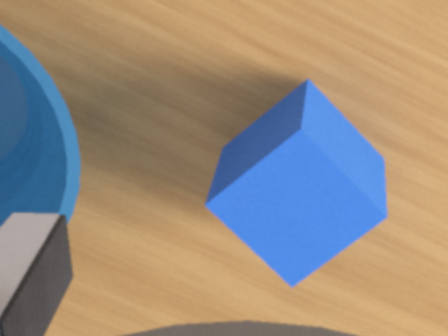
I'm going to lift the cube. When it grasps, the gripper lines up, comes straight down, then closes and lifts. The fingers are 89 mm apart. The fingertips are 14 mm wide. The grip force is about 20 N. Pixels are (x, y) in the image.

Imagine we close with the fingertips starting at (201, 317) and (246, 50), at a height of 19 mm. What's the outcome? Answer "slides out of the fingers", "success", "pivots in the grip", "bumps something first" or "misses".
slides out of the fingers
